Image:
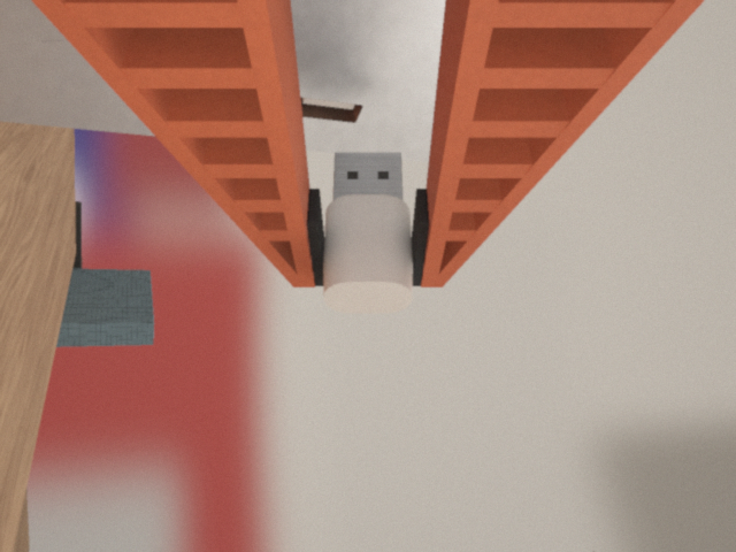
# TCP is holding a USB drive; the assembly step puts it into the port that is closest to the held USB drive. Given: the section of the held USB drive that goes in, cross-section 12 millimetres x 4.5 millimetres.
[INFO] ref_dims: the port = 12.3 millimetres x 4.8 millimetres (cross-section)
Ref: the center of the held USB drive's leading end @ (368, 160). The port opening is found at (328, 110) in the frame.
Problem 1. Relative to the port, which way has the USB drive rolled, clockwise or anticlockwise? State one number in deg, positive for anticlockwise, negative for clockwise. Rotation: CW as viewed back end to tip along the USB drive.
19.0
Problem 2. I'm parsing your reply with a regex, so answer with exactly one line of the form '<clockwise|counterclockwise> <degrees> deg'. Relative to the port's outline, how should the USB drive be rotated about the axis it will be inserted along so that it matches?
clockwise 19.0 deg
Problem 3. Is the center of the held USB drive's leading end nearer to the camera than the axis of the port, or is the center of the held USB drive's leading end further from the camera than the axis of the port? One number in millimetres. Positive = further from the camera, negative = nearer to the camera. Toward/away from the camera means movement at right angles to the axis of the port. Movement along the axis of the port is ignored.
3.7
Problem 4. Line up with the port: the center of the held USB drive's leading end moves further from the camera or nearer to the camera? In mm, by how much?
3.7 mm nearer
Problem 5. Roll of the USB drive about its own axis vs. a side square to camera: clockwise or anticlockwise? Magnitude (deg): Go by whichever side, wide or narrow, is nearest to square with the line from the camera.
0.0°
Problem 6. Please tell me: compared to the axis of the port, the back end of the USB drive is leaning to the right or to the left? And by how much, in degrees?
9.0° left
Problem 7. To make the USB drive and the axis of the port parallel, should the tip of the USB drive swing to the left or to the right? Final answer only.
Left
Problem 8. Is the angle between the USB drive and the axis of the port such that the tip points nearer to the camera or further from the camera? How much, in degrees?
5.3° further
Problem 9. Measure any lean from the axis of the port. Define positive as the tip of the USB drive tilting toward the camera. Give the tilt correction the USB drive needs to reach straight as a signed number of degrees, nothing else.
5.3
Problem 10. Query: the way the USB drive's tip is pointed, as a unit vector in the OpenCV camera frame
[0.00, -0.85, 0.53]
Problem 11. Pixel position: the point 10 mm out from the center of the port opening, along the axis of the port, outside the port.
(336, 152)
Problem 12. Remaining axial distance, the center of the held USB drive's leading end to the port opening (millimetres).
10.1 mm
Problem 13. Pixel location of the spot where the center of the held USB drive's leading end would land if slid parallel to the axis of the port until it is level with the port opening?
(359, 118)
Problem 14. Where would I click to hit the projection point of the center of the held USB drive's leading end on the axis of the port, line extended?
(336, 153)
